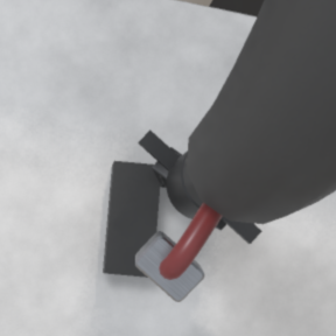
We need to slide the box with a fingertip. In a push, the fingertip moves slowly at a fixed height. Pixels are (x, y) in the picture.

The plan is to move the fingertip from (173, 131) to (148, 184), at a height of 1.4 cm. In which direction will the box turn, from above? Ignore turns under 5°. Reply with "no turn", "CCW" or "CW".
no turn
